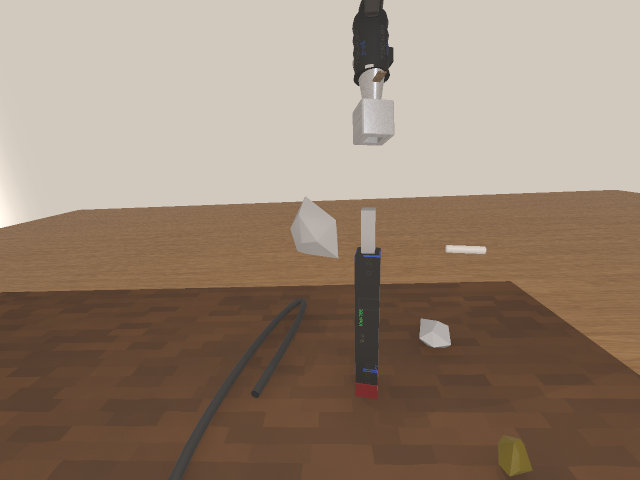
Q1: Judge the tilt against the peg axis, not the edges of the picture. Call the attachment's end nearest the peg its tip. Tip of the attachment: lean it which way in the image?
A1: Left
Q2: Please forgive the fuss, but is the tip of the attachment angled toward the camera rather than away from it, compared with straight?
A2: Yes
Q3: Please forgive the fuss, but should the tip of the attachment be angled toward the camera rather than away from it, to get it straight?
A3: No
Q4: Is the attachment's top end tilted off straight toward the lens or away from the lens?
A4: Away from the lens, 17.0 degrees.
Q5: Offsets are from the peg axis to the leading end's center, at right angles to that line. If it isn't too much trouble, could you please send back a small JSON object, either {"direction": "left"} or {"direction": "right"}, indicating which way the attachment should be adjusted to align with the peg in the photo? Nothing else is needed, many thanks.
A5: {"direction": "left"}
